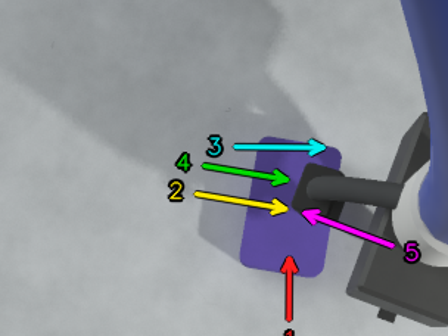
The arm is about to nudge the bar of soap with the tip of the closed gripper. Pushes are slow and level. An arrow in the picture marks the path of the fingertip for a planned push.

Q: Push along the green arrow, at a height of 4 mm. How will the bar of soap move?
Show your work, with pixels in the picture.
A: The push goes from [204, 165] to [286, 179].
In the picture, it goes mostly right.
The center of mass is at [289, 208].
The push's line passes above the center of mass.
Pushing right, above the center of mass, turns it clockwise.
Answer: It slides, and turns clockwise by about 30° (seen from above).
